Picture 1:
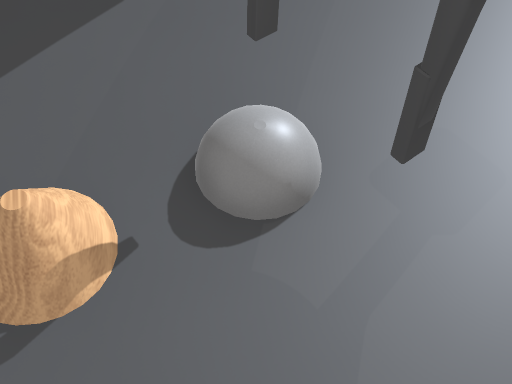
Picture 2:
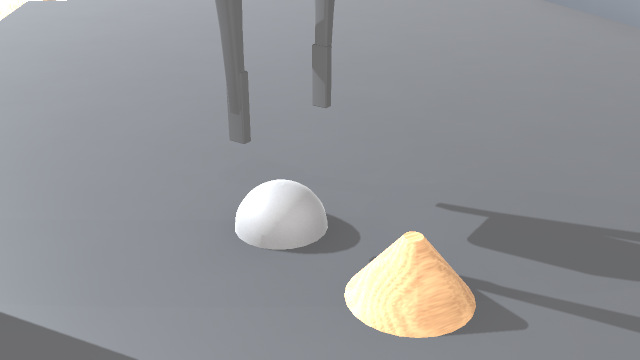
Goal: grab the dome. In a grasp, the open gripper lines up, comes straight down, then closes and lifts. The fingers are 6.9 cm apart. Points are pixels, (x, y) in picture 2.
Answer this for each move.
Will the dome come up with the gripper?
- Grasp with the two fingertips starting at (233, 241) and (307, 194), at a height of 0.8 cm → Yes.
